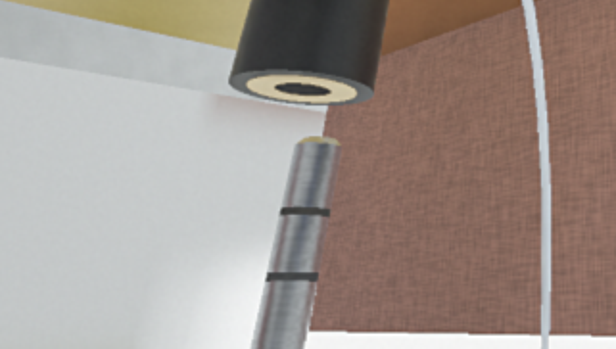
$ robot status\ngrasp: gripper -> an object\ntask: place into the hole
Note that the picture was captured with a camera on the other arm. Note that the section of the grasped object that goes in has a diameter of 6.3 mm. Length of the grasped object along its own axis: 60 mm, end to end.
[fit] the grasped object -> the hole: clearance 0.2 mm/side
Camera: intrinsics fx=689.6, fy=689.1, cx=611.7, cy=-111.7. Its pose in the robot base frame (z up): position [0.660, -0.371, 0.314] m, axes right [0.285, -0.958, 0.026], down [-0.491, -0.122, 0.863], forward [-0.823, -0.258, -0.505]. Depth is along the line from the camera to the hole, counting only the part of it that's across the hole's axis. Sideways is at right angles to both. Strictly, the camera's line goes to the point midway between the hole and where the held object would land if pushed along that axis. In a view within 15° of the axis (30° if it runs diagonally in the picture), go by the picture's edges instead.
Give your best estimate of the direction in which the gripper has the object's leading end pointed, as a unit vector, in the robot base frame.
[0.00, -0.02, -1.00]
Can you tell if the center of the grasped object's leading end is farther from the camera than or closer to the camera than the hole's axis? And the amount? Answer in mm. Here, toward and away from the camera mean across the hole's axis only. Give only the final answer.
farther, 16 mm
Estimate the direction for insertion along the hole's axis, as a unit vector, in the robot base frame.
[0.00, -0.02, -1.00]
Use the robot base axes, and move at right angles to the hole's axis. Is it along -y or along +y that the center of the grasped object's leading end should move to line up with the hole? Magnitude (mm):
+y, 2 mm
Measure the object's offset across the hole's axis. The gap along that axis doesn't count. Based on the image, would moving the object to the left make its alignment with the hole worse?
No
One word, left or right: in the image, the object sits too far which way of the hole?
right
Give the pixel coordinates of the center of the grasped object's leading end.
(320, 139)
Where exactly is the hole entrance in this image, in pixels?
(303, 89)
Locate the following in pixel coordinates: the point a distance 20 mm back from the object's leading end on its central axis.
(286, 304)
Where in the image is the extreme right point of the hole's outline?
(331, 92)
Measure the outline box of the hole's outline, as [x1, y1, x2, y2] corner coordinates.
[273, 82, 331, 96]
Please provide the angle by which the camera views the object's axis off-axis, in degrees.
79.9°
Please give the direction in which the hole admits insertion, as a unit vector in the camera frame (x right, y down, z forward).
[-0.01, -0.86, 0.51]
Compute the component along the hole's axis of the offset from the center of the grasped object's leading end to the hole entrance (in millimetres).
3 mm
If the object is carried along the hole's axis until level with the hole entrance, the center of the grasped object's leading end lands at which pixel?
(324, 118)
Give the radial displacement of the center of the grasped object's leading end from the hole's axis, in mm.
16 mm
